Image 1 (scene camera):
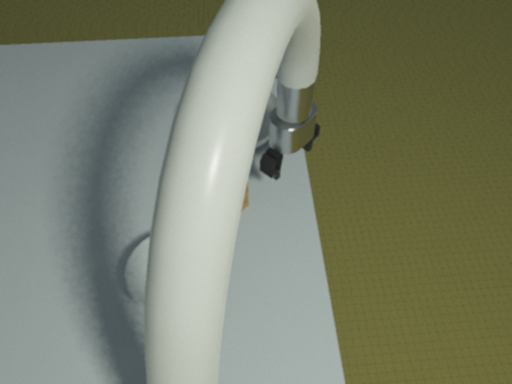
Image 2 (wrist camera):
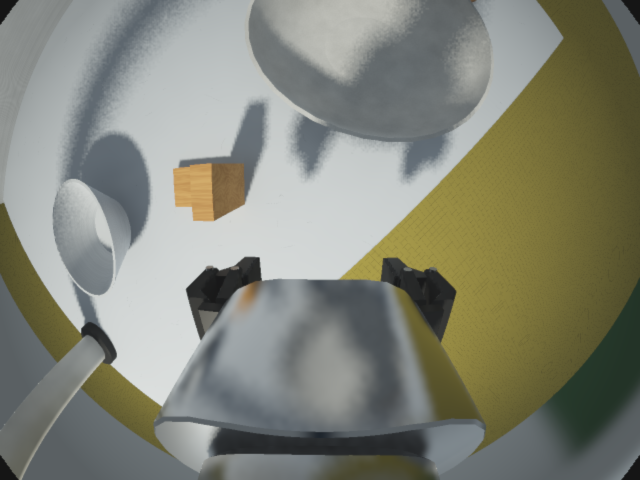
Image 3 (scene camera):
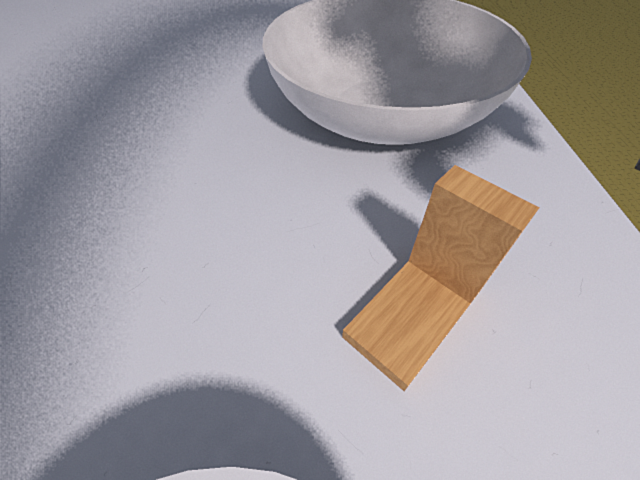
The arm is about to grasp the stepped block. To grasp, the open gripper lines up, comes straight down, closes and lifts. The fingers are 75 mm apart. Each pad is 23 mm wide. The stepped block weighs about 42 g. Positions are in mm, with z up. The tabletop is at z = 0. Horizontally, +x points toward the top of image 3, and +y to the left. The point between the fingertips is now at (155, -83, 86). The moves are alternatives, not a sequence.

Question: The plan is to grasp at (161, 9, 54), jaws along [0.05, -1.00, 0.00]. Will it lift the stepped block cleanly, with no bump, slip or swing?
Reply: No.

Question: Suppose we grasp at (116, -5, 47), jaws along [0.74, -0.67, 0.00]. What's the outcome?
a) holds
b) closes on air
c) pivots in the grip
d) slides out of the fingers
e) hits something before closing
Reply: a

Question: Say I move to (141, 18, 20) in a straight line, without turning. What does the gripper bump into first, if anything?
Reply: The stepped block

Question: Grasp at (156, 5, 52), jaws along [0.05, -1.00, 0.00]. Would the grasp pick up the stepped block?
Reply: No

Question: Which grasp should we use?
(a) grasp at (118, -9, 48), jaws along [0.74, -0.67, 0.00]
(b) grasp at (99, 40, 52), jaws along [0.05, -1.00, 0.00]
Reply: (a)

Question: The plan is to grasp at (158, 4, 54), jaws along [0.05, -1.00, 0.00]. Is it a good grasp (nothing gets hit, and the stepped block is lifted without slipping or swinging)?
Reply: No.

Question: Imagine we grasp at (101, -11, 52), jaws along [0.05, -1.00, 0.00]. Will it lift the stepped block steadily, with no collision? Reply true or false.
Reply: false

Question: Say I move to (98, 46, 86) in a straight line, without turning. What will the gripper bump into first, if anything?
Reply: Nothing

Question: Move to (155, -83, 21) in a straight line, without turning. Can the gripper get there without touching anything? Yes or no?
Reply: Yes

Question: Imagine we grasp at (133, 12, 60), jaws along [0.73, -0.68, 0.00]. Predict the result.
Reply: It's held firmly, and lifts cleanly.

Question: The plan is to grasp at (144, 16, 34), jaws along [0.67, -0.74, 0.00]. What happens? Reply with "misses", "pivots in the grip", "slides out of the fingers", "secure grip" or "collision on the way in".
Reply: secure grip

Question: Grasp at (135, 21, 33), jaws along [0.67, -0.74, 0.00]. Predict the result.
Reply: It's held firmly, and lifts cleanly.

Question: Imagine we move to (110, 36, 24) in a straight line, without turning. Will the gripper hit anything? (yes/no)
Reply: yes

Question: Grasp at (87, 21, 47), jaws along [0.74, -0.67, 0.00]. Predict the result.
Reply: A finger hits the stepped block on the way in.

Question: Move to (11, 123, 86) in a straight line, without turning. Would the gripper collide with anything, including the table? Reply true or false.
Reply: false
